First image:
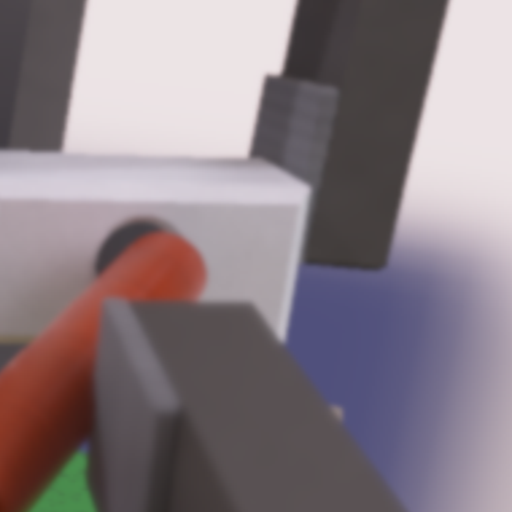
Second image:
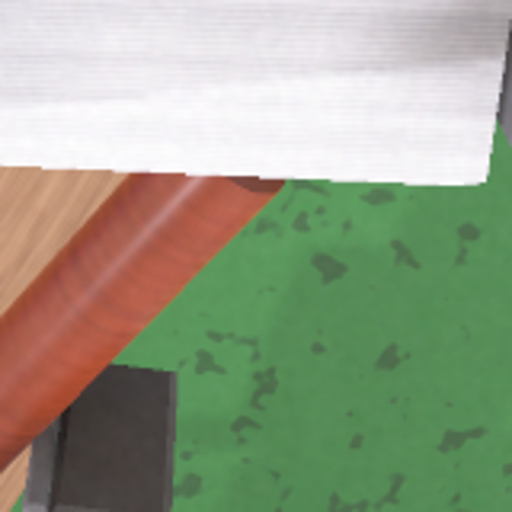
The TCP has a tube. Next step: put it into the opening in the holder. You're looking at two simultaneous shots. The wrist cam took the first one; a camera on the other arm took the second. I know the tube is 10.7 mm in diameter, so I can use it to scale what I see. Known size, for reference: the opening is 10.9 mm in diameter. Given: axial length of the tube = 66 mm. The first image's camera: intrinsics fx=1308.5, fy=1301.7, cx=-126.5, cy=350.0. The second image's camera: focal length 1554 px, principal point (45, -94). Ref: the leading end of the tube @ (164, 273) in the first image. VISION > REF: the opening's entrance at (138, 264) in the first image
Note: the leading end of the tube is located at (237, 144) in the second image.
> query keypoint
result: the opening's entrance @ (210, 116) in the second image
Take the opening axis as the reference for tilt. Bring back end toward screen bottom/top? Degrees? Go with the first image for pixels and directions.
Toward screen top, 2°

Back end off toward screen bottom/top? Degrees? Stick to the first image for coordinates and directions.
Toward screen bottom, 2°

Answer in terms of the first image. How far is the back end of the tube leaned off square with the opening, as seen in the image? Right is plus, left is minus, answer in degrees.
-33°

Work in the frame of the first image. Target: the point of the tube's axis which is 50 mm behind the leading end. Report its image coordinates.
(16, 436)

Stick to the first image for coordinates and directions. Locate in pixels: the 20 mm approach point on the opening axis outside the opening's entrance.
(188, 317)

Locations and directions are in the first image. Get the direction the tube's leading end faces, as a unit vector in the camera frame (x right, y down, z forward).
[0.46, -0.36, 0.81]

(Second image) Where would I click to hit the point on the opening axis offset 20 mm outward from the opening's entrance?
(201, 293)

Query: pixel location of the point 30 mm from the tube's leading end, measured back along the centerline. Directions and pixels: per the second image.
(56, 337)

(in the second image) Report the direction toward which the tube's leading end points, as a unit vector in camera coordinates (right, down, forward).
[0.53, -0.70, -0.48]

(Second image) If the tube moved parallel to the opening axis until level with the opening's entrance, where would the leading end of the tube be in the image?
(239, 116)

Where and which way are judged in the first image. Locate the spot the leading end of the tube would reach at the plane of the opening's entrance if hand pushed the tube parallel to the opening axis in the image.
(157, 265)

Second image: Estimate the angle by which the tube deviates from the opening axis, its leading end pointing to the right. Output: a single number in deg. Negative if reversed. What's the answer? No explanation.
33

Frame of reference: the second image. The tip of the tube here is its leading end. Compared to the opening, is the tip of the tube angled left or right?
Right.
